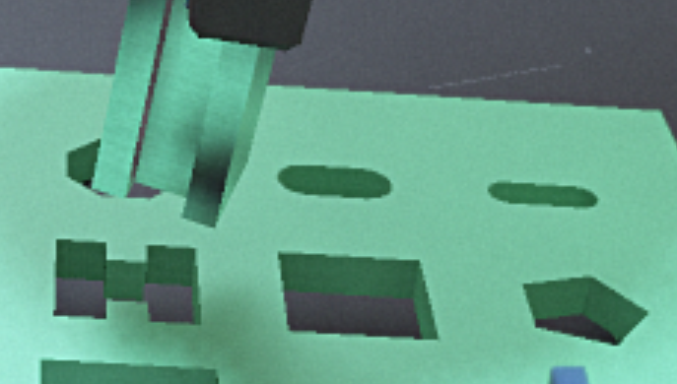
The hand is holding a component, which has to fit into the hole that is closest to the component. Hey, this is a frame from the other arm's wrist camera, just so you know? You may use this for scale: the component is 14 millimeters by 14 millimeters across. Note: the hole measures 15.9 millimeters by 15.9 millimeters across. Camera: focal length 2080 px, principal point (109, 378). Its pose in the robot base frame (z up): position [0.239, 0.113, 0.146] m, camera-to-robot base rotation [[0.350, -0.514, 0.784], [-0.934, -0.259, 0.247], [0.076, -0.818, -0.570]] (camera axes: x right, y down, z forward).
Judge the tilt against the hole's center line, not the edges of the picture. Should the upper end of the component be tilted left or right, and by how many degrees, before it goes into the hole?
Left, 6 degrees

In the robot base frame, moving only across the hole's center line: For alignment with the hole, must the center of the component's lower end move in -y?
no
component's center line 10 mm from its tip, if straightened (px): (179, 93)

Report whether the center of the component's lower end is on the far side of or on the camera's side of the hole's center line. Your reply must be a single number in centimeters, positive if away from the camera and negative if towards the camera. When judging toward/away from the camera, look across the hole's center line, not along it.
0.55

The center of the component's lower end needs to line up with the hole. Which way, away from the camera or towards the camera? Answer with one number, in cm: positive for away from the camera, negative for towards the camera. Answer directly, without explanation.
-0.55
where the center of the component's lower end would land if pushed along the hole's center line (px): (162, 258)
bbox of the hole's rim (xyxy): [53, 239, 201, 323]

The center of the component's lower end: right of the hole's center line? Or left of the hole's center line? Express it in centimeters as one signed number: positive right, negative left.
0.36

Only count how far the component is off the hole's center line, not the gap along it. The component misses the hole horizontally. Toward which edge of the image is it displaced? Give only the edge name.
right
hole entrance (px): (127, 280)

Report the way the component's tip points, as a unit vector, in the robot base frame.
[0.06, 0.12, -0.99]
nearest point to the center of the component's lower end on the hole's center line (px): (135, 196)

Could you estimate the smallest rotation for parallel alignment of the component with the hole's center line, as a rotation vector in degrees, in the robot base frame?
[-7, 3, 0]

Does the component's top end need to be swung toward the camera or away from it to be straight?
The top end needs to be swung away from the camera.

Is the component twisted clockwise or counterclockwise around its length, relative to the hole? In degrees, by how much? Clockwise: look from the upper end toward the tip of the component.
17° clockwise

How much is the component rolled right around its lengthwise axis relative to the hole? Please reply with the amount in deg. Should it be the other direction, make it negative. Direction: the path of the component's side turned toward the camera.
-17
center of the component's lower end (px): (171, 175)

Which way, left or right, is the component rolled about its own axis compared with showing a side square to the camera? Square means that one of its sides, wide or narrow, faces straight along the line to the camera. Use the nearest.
left
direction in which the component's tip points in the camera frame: [-0.17, 0.75, 0.64]
